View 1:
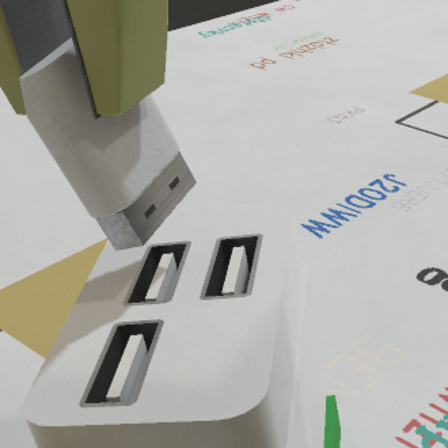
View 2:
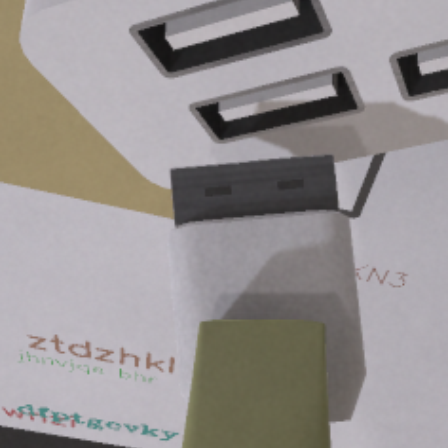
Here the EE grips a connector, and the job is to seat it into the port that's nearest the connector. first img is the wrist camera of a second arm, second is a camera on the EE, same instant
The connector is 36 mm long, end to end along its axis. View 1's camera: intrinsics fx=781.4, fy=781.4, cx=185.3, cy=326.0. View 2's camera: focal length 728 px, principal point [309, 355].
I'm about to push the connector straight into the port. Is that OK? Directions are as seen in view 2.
No. Swing the connector's rear end 7° left and 15° closer to the camera, pivoting on its leading end. Roll it 21° counterclockwise, as seen from its rear end. Move the connector 3 mm right and 1 mm farther from the camera. Then push it straight in.
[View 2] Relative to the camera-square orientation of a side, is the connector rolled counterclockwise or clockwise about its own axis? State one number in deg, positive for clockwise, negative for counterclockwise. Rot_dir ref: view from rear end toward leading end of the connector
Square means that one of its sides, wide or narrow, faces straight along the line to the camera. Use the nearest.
-1
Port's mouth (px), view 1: [158, 271]
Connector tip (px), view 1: [157, 216]
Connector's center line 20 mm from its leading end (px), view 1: [106, 129]
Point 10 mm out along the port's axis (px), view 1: [147, 229]
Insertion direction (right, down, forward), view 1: [0.20, 0.81, 0.54]
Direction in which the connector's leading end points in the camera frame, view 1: [0.47, 0.76, 0.46]
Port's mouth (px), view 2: [276, 107]
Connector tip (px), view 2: [253, 169]
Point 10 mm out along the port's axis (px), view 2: [275, 165]
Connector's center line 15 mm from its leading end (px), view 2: [263, 274]
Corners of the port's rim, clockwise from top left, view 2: [194, 107], [342, 71], [358, 108], [219, 140]
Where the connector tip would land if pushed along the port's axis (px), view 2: [255, 103]
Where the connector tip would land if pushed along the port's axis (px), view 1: [169, 264]
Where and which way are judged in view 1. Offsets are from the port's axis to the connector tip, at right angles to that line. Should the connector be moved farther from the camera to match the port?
No
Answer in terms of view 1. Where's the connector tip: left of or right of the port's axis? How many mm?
3 mm right
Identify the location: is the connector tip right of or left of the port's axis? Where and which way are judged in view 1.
Right
